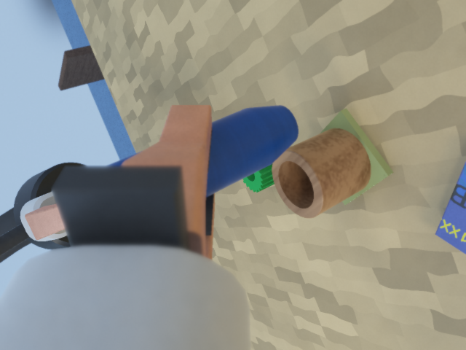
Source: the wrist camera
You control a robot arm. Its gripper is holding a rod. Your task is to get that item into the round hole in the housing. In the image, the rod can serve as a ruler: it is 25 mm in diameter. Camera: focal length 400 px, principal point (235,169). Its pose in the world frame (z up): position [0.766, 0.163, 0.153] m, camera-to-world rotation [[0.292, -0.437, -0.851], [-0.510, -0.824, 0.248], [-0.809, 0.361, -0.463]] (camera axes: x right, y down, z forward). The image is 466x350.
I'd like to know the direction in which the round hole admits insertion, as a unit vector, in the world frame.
[0.00, 0.00, -1.00]

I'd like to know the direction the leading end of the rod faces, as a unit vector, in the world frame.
[0.03, 0.02, -1.00]

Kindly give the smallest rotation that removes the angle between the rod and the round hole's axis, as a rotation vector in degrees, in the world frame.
[-1, 2, 0]

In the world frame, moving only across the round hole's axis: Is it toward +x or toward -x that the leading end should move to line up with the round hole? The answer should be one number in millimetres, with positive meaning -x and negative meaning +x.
35.4

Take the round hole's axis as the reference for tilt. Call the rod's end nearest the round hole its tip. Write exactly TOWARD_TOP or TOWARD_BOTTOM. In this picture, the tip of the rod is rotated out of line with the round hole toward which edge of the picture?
TOWARD_TOP

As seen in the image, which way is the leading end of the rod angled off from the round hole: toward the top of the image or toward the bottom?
top

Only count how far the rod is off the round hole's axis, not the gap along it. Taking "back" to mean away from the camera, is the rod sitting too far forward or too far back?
too far forward

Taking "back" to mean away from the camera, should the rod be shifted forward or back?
back

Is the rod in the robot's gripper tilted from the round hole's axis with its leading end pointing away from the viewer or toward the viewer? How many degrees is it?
2° toward
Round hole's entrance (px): (295,185)
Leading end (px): (284,124)
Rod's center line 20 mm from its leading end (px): (246,141)
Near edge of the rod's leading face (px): (295,117)
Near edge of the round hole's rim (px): (310,180)
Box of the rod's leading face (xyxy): [271, 105, 298, 143]
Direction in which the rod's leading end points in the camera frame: [0.81, -0.39, 0.44]
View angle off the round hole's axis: 56°
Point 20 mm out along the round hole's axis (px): (264,201)
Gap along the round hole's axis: 12.2 mm
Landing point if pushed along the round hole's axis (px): (305,115)
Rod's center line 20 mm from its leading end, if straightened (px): (246,140)
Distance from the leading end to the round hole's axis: 40.2 mm
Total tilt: 2°
